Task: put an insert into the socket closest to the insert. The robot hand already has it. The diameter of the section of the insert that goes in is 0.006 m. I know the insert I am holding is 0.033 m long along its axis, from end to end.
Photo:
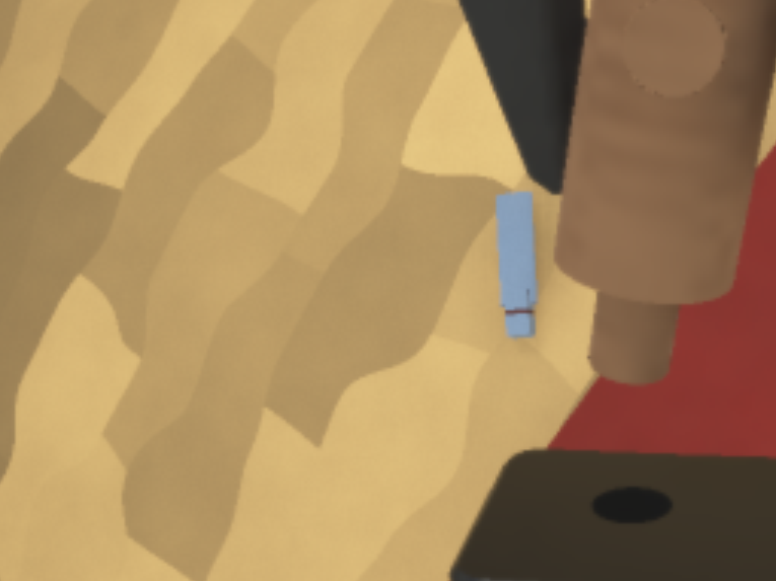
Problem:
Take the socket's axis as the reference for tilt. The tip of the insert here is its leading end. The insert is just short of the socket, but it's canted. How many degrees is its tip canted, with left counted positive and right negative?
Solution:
+9°
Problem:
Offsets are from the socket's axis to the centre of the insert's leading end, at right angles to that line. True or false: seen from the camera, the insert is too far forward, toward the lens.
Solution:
True
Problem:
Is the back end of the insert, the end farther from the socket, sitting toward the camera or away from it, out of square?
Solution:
Toward the camera
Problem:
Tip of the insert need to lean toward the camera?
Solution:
Yes
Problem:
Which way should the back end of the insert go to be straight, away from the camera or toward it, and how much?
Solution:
Away from the camera, 6 degrees.
